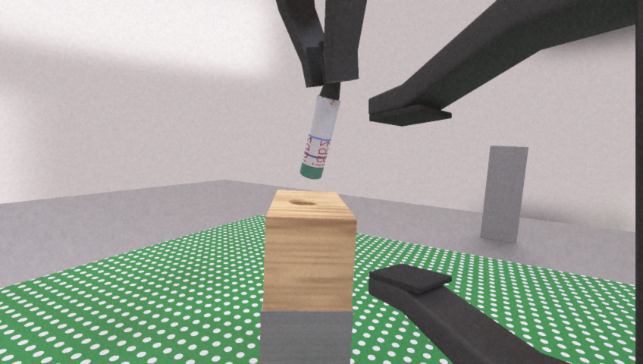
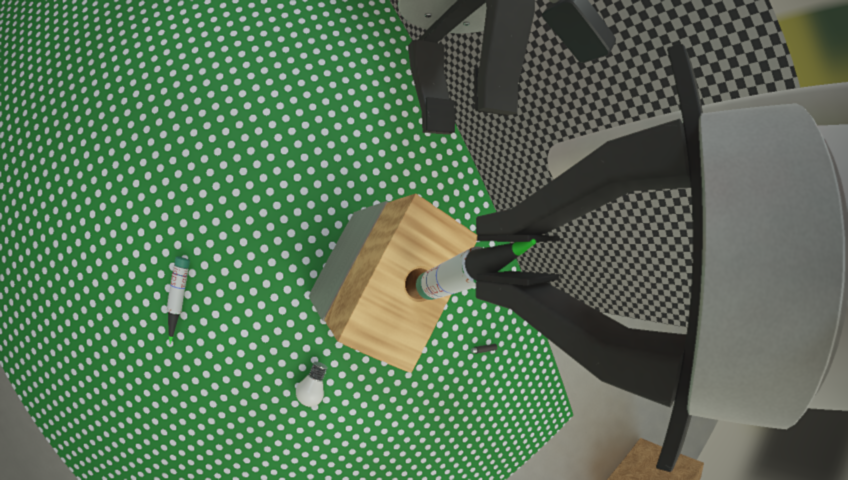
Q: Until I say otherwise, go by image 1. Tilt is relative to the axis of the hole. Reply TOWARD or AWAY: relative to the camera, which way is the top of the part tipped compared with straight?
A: TOWARD
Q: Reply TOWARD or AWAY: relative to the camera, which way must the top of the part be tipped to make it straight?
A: AWAY
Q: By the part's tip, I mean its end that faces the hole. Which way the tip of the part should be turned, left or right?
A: It should be turned to the right.
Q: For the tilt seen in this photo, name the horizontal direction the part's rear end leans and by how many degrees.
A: Right, 10°
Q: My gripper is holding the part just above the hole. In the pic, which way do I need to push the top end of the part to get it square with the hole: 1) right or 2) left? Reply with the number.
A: 2
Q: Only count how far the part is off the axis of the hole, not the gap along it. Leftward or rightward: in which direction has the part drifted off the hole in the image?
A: Rightward
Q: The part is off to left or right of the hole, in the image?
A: Right
